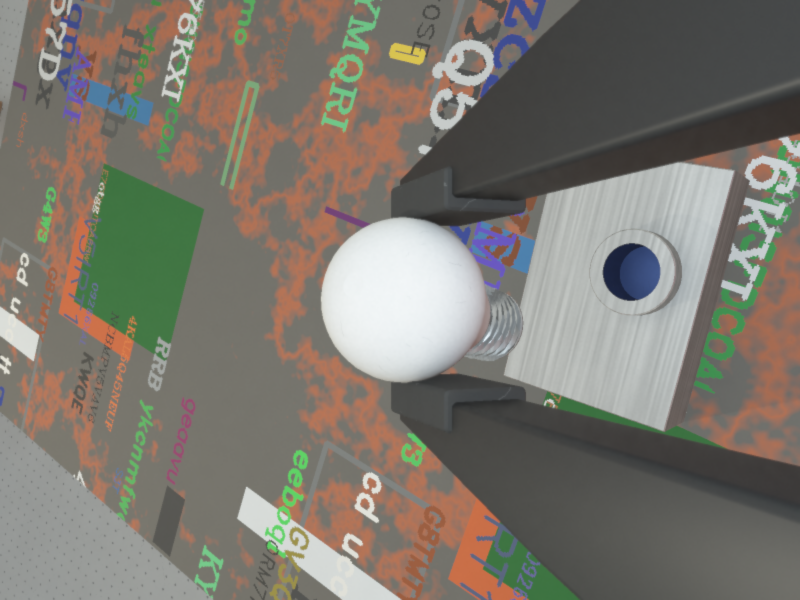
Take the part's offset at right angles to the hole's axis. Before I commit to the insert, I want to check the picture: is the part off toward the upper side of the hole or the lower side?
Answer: It's off toward the lower side in the picture.

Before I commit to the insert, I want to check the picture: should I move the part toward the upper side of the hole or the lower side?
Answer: Move it toward the upper side in the picture.

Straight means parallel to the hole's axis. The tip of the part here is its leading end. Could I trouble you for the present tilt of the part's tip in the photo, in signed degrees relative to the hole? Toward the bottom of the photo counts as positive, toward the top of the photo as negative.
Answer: +9°

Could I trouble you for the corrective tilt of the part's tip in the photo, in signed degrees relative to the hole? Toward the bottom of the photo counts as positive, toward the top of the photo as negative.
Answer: -9°

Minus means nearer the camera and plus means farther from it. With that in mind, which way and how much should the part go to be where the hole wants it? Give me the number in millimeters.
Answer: -7 mm
